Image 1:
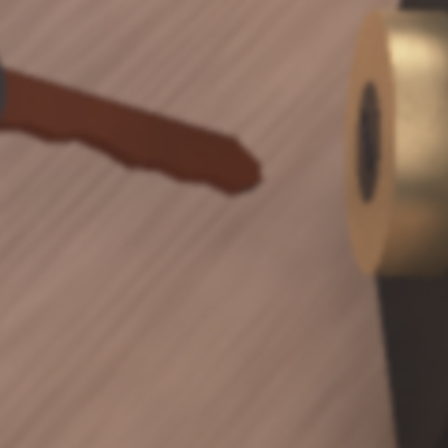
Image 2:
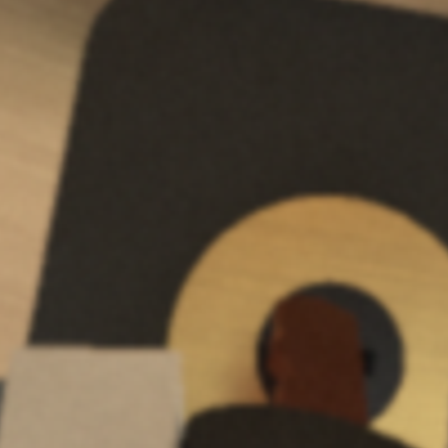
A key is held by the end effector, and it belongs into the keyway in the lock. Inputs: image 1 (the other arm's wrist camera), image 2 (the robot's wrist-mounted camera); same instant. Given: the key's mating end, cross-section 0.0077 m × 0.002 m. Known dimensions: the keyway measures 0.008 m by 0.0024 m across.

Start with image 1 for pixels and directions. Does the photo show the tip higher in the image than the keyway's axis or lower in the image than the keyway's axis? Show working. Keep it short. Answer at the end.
Tip at [257, 177], keyway at [368, 142]
Gap along the axis ≈ 12.2 mm
Pushed straight in, it lands at [368, 180]
Its miss has a component of 38.0 px down in the image
Scale that way ≈ 9.13 px/mm
Offset = 38.0 / 9.13 = 4.2 mm
So: lower
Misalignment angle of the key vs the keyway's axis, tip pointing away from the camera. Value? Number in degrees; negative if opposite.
+21
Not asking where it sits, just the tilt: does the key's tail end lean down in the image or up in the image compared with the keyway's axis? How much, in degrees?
up, 14 deg
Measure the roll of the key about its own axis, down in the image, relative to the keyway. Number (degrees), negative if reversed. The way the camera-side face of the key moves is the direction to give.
+3
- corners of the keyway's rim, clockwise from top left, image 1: [366, 107], [373, 164], [370, 177], [362, 120]
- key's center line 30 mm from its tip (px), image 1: [6, 103]
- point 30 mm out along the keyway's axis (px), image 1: [95, 135]
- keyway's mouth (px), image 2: [330, 357]
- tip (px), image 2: [308, 307]
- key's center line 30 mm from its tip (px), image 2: [312, 429]
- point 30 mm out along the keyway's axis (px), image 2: [378, 307]
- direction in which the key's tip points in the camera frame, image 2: [-0.01, -0.08, 1.00]
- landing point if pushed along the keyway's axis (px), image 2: [293, 327]
